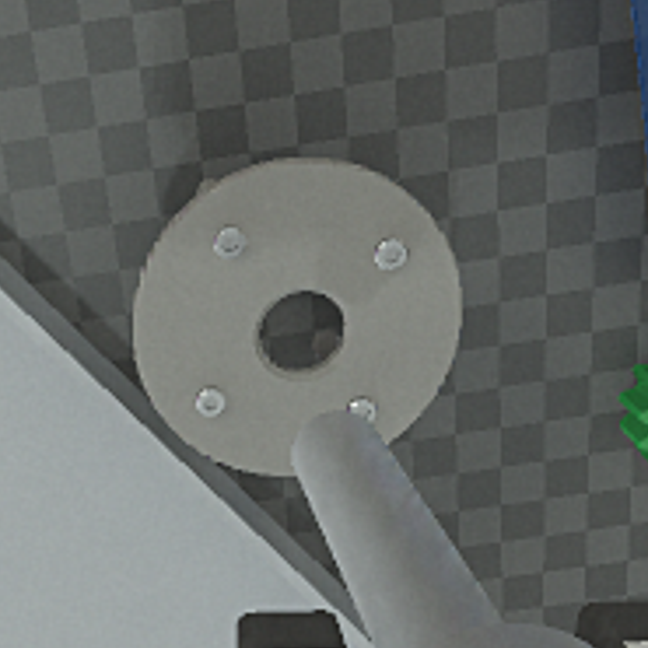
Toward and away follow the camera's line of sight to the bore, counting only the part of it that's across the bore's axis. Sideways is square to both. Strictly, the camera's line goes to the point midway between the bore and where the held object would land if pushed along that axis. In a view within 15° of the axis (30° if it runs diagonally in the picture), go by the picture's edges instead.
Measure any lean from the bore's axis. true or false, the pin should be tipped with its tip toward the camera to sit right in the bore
true
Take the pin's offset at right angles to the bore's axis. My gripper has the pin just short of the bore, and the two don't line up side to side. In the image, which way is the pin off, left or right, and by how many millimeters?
Left, 2.5 mm
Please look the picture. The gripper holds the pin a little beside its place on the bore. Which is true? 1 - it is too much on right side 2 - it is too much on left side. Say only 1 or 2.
2
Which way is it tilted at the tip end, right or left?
left
